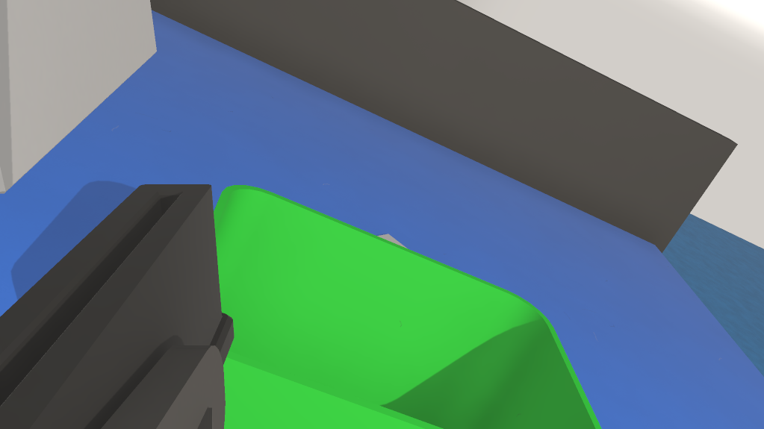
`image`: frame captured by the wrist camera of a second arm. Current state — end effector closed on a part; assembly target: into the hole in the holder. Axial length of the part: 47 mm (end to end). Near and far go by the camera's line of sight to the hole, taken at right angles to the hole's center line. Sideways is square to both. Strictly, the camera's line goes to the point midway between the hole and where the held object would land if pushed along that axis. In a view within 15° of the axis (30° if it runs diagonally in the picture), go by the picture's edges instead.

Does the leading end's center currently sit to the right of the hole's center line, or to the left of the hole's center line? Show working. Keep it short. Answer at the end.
Leading end at (95, 99), hole at (101, 267)
Gap along the axis ≈ 17.1 mm
Pushed straight in, it lands at (118, 273)
Its miss has a component of 15.7 px to the right
Scale that way ≈ 10.79 px/mm
Offset = 15.7 / 10.79 = 1.5 mm
Answer: Right
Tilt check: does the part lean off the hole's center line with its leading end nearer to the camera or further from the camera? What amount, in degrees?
2 degrees further
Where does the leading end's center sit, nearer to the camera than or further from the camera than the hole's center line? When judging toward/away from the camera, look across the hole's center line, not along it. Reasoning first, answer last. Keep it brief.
Leading end at (95, 99), hole at (101, 267)
Gap along the axis ≈ 17.1 mm
Pushed straight in, it lands at (118, 273)
Its miss has a component of 8.4 px nearer to the camera
Scale that way ≈ 3.8 px/mm
Offset = 8.4 / 3.8 = 2.2 mm
Answer: Nearer
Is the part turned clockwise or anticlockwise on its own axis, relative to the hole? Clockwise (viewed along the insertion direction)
Anticlockwise
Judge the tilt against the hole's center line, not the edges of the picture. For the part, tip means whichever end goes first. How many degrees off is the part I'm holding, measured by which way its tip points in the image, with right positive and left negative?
2°
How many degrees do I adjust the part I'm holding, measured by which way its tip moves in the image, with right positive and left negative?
-2°
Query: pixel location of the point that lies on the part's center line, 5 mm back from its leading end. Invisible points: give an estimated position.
(86, 44)
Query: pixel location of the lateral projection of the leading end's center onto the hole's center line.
(78, 97)
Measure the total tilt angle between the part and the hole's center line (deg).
3
